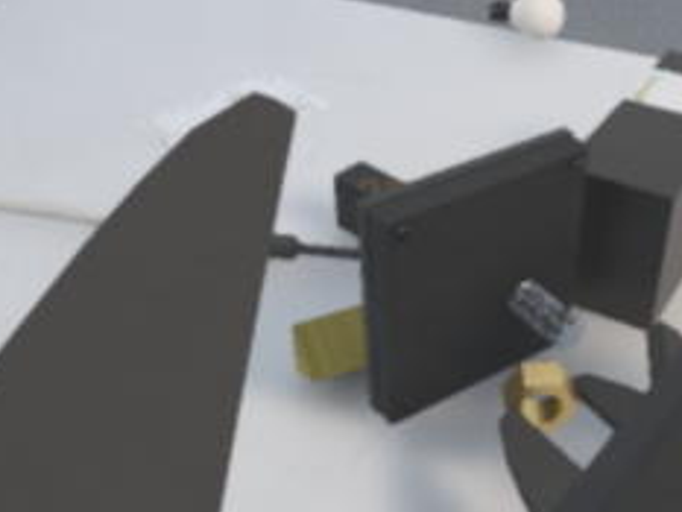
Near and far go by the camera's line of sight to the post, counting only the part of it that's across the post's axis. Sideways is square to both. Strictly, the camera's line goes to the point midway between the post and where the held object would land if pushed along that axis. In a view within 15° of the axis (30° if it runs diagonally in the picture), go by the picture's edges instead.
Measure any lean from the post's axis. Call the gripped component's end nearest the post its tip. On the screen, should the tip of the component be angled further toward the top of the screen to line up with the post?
No
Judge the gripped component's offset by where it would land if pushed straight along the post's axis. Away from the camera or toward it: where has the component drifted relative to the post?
Toward it
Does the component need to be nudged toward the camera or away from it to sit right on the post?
Away from it
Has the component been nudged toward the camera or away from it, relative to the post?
Toward it
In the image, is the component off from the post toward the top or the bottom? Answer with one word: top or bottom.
bottom
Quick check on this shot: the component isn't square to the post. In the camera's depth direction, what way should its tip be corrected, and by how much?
Toward the camera, 22°
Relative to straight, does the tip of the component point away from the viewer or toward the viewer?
away
